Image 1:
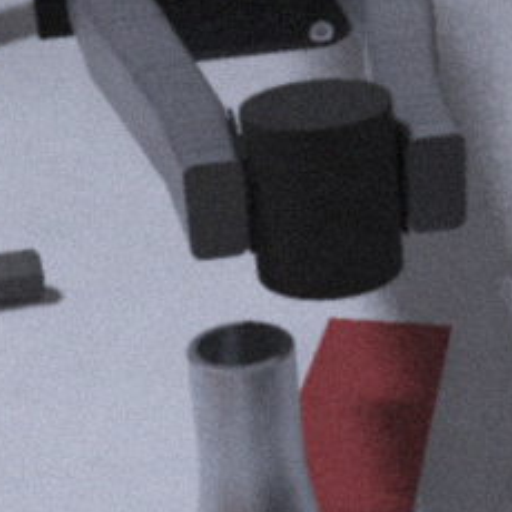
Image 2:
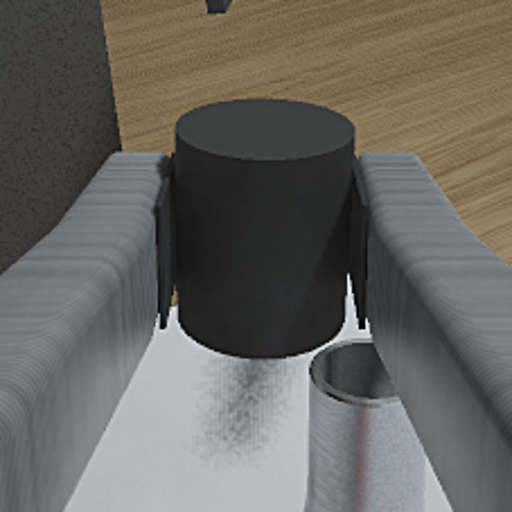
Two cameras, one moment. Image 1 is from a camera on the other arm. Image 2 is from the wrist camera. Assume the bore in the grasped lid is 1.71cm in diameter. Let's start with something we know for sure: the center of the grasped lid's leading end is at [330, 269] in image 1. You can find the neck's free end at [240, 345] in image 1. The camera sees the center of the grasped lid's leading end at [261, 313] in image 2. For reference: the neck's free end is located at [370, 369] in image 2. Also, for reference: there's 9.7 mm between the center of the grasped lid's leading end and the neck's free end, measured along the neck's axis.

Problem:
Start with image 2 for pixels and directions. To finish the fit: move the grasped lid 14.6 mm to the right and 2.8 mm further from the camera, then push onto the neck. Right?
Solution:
Yes. It's already straight, so go ahead.
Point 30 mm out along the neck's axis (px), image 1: [221, 158]
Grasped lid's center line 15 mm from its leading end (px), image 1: [321, 175]
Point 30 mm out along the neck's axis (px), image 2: [377, 163]
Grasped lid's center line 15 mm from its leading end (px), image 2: [263, 209]
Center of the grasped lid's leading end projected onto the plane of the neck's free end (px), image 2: [261, 377]
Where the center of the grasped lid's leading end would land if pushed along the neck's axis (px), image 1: [334, 326]
